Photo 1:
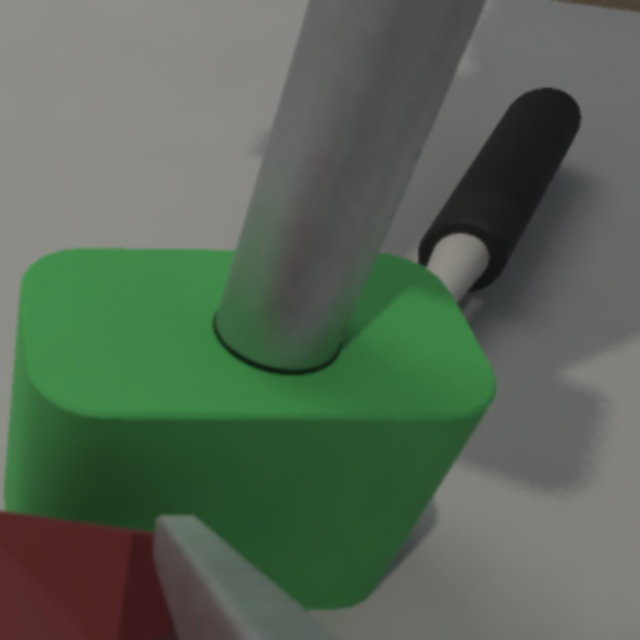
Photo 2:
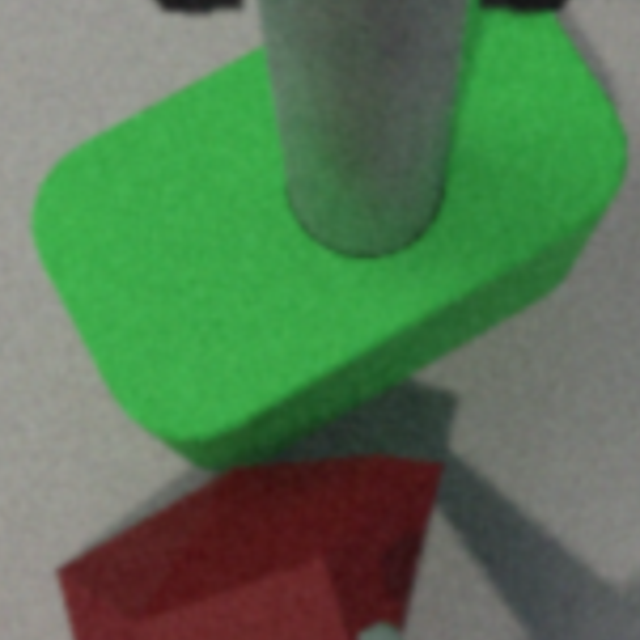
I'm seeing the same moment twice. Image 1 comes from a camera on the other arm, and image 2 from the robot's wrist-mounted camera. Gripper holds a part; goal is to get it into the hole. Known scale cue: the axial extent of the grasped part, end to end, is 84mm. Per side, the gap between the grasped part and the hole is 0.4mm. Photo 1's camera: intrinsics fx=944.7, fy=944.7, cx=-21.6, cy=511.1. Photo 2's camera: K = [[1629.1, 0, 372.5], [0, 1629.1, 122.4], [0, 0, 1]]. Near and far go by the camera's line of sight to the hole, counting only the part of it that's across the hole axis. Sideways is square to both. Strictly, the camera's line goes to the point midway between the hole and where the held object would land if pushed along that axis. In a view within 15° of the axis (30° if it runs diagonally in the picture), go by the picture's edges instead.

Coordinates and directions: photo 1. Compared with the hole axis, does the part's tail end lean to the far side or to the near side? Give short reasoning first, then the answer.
If it were straight, the part would be seen about 53° from end-on
It's seen about 56° from end-on
Its tail end leans 56 - 53 = 3° to the far side, so its bottom points to the near side
Answer: Far side
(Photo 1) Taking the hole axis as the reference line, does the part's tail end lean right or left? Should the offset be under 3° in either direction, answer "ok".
ok
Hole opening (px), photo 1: (277, 331)
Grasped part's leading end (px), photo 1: (277, 329)
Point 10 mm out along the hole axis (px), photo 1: (297, 275)
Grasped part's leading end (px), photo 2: (365, 179)
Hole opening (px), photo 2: (365, 179)
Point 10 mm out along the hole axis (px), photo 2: (365, 156)
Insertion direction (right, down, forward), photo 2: [0.00, 0.28, 0.96]
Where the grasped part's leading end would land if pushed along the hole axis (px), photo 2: (365, 181)
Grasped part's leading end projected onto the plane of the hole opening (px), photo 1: (276, 332)
